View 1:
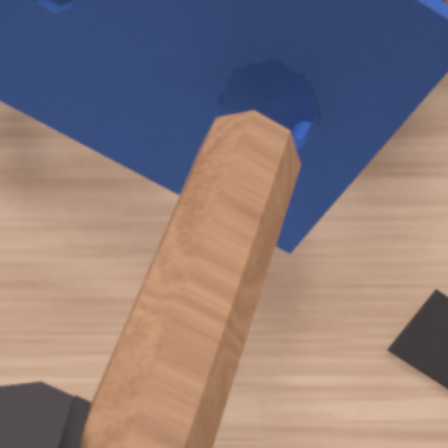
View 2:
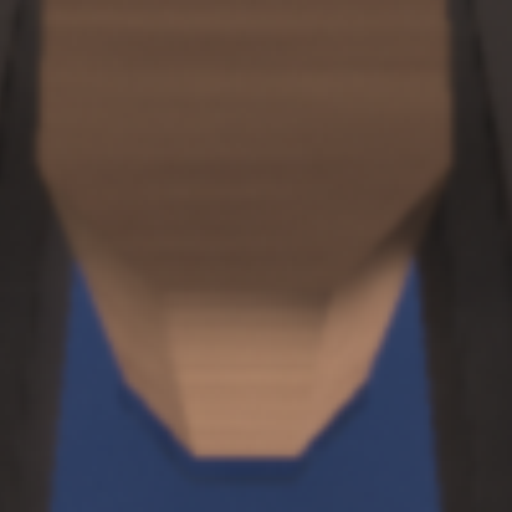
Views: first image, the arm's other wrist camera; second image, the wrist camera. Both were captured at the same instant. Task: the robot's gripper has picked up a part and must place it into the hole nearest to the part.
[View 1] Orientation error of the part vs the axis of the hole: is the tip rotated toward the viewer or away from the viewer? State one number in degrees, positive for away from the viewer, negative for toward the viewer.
0
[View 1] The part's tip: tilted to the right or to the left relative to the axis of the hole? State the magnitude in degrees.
0 degrees
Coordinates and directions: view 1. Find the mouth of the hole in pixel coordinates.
[268, 109]
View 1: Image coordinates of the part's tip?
[250, 155]
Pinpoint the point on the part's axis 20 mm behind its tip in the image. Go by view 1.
[210, 263]
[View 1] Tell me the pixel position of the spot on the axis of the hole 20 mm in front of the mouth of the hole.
[232, 206]
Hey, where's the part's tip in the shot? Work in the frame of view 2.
[245, 326]
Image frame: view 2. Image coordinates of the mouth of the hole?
[242, 347]
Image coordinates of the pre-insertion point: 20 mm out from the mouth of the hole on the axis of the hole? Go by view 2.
[242, 304]
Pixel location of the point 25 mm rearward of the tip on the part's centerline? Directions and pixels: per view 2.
[245, 263]
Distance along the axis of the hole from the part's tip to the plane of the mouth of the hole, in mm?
10 mm
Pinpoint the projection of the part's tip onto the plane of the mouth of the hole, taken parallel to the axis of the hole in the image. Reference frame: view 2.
[245, 346]
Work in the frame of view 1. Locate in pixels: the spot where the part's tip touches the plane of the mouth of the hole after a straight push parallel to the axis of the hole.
[267, 109]
